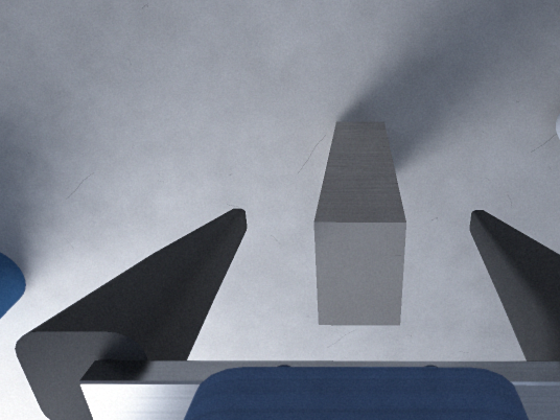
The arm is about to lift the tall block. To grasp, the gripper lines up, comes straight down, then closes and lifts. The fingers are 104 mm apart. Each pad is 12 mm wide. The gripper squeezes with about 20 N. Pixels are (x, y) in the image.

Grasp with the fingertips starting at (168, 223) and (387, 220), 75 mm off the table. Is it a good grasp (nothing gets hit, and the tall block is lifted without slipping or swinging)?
No.
